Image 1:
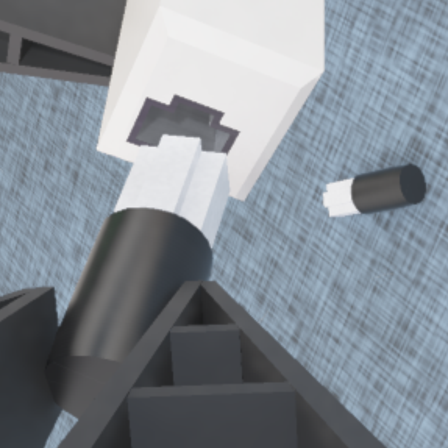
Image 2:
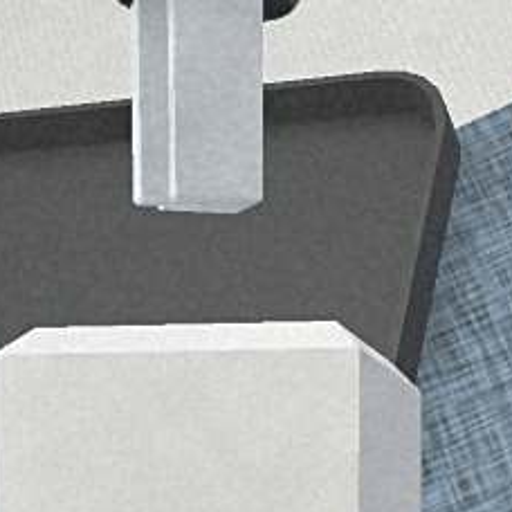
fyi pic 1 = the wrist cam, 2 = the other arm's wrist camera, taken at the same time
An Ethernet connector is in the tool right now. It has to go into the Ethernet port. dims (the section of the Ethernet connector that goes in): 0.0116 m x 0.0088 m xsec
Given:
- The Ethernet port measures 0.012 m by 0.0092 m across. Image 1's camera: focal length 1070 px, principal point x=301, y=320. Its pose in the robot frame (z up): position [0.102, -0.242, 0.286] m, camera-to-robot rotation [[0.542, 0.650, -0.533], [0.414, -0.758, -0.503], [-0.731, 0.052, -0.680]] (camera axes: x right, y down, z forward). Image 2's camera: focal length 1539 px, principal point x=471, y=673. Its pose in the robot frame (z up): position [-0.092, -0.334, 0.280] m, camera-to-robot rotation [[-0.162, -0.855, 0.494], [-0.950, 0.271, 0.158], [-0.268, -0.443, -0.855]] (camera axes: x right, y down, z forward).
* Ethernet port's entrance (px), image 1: x=182, y=136
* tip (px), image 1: x=186, y=167
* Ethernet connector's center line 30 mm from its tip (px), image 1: x=124, y=336
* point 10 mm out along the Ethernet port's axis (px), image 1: x=176, y=185
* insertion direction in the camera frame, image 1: [0.02, -0.78, 0.63]
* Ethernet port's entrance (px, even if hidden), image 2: x=261, y=341
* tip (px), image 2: x=207, y=206
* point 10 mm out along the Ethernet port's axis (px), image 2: x=261, y=213
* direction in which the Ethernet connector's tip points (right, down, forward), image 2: [-0.03, 0.98, 0.20]
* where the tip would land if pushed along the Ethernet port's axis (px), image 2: x=208, y=341
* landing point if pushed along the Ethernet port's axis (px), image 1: x=193, y=115
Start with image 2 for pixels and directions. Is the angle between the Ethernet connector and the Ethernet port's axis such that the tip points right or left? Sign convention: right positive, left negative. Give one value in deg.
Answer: 0.2
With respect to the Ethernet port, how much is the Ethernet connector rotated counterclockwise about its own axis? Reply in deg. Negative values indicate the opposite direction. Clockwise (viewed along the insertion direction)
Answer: 27.3
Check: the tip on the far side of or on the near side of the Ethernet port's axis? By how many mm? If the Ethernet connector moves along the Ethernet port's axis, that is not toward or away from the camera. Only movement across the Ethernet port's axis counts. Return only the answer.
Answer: far side, 1.2 mm
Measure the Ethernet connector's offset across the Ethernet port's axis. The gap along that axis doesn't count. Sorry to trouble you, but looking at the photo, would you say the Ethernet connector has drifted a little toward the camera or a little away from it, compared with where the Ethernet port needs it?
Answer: away
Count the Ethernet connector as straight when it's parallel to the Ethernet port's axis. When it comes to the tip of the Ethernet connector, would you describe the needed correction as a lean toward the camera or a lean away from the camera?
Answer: Toward
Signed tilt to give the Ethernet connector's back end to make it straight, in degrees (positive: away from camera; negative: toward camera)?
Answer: +9.0°
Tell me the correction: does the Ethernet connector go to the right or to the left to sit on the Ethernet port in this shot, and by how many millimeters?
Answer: To the right, 4.2 millimeters
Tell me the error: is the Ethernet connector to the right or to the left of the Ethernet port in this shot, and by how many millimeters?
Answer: To the left, 4.2 millimeters
